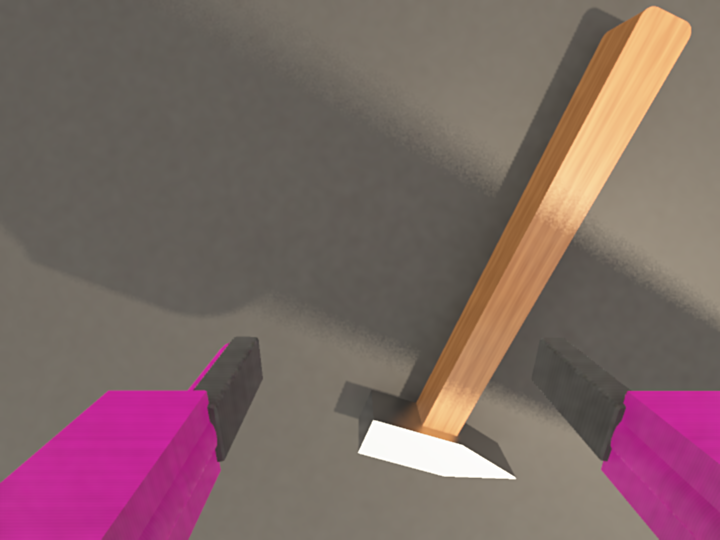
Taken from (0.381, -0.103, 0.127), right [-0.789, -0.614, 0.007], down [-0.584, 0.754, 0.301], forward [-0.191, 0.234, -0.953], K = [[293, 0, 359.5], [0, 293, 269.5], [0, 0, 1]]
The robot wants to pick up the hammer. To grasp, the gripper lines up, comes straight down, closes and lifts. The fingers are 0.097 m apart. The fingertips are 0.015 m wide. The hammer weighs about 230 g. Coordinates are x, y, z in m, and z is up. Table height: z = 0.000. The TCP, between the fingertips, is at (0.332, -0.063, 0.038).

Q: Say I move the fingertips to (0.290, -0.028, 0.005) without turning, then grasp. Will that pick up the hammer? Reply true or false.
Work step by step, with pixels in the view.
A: Open fingertips: (315, 410) and (502, 410)
Their height above the table: 0.005 m
Way in: clear.
The fingers overlap it by 0.016 m from their tips.
Width at the pads: 0.052 m
Once gripped, the pads press on it about 20° from head-on.
Weight: about 230 g
Center of mass: (434, 417), 0.009 m horizontally from the middle of where it's gripped
The pads can hold that.
Answer: true
